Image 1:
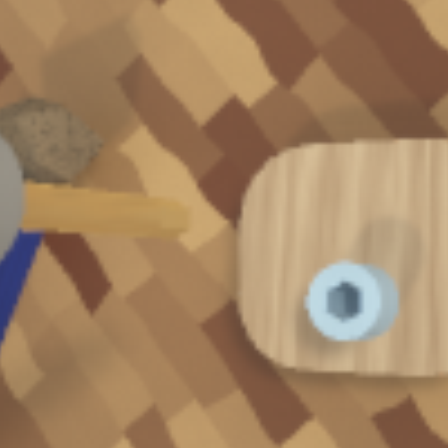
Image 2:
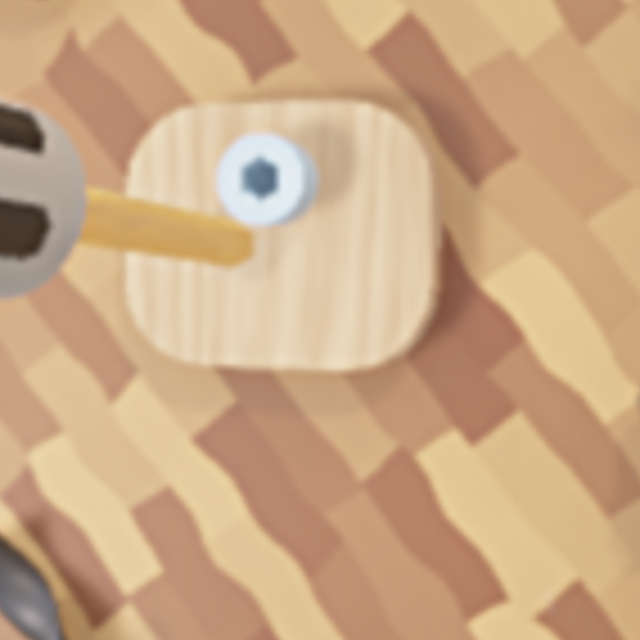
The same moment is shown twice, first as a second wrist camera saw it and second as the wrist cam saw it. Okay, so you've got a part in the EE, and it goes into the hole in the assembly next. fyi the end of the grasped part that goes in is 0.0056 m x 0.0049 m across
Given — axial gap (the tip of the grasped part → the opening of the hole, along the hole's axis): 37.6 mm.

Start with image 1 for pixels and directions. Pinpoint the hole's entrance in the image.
(343, 301)
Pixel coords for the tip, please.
(175, 219)
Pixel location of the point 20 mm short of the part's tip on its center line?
(107, 213)
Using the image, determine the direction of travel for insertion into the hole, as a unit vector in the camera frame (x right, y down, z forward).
[0.61, 0.01, 0.80]
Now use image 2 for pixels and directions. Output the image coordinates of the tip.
(236, 244)
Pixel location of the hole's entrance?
(260, 178)
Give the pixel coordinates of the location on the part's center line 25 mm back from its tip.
(142, 227)
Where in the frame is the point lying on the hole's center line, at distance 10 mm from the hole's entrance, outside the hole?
(237, 172)
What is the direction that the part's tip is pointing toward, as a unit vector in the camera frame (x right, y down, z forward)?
[0.50, 0.03, 0.86]
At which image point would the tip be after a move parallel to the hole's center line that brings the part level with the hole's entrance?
(322, 256)
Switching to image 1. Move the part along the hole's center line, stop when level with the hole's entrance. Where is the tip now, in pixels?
(291, 234)
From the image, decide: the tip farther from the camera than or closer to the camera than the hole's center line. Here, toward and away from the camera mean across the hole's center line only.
Farther
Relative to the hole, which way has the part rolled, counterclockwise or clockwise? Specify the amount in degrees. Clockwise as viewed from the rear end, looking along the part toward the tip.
Unclear from this view: somewhere between 5° clockwise and 23° counterclockwise. I'd look again from closer, or from another side.
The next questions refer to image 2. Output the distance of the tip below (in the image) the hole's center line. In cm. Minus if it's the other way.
+0.87
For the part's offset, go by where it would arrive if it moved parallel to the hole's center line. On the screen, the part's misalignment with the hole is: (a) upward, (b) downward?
(b) downward
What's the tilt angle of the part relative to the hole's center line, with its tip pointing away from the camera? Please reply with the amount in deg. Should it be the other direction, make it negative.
-4
